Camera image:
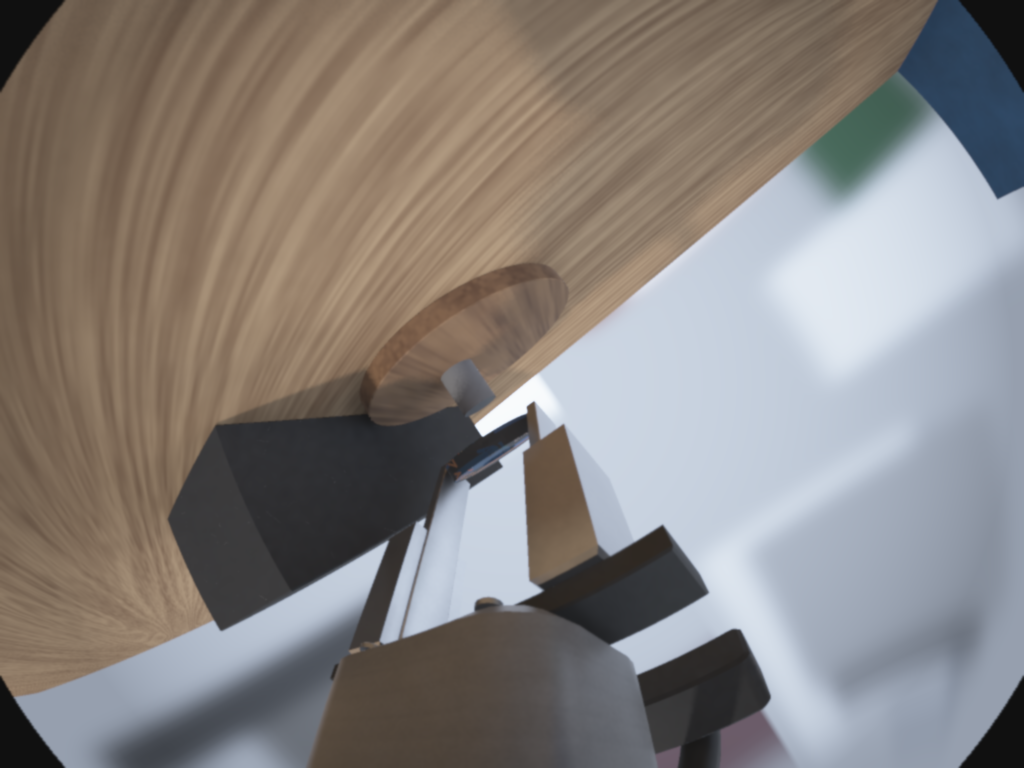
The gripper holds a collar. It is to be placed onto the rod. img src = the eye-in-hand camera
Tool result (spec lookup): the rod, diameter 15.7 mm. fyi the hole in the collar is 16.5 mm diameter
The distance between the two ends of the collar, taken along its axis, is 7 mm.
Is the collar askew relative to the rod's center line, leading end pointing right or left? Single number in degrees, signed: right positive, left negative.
1
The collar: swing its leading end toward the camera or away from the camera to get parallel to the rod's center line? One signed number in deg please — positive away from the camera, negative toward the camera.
-3
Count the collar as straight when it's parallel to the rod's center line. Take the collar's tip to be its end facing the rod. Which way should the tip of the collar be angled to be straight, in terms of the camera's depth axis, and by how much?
Toward the camera, 3°
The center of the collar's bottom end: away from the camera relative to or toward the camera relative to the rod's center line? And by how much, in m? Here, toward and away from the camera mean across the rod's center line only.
Can't tell exactly from this view: somewhere between 0.0090 m toward and 0.0010 m away. I'd look again from closer, or from another side.
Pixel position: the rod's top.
[480, 406]
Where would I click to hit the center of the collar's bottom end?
[489, 441]
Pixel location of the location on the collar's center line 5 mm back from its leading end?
[495, 451]
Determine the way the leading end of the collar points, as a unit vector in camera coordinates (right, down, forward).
[-0.55, -0.81, 0.23]
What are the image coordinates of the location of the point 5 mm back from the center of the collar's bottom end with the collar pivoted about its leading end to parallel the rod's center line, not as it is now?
[496, 451]
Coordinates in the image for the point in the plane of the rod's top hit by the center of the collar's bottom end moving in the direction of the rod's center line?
[470, 412]
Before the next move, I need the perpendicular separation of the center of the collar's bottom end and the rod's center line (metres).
0.0050 m
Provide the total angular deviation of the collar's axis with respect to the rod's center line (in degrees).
3°
